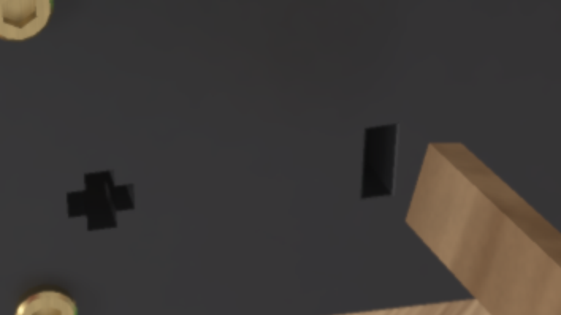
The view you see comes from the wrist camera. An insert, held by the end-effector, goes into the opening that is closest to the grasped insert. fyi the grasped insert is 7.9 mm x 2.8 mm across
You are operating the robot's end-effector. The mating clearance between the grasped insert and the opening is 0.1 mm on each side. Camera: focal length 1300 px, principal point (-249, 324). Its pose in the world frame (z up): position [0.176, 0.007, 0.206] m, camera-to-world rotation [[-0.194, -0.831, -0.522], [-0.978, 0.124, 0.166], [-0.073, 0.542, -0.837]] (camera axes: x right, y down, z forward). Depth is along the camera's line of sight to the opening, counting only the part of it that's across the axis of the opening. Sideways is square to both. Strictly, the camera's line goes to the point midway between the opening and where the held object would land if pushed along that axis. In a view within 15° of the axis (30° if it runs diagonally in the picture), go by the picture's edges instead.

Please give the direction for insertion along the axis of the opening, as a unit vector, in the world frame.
[0.00, 0.00, -1.00]

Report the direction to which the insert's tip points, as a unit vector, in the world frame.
[0.00, 0.07, -1.00]

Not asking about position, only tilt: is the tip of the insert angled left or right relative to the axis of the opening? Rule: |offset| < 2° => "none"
Left

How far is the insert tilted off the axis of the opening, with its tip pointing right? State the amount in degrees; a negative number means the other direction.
-3

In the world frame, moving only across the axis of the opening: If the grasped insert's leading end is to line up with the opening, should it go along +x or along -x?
-x

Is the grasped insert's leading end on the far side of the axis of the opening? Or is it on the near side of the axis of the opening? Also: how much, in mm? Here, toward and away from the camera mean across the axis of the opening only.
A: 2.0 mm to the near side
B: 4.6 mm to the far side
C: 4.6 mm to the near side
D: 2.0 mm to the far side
C

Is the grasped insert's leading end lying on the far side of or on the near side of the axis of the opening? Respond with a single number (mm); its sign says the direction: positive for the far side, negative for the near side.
-4.6

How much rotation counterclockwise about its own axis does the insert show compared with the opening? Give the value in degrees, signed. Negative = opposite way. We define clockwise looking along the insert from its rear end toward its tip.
-11

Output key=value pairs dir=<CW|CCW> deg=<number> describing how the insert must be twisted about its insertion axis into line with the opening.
dir=CCW deg=11

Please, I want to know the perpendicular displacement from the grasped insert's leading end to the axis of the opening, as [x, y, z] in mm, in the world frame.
[-5.2, -0.4, 0.0]

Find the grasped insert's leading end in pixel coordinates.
(431, 182)

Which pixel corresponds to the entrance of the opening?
(379, 162)

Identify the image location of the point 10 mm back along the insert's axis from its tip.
(484, 234)

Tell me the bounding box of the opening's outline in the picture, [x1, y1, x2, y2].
[362, 124, 397, 199]

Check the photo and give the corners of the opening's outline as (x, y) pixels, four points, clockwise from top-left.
(366, 129), (397, 124), (392, 195), (362, 199)

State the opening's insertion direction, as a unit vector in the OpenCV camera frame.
[0.07, -0.54, 0.84]

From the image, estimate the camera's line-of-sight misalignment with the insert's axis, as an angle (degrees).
37°

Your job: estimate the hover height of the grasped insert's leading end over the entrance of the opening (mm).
14.6 mm

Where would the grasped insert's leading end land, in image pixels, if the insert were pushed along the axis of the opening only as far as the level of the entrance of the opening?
(378, 116)
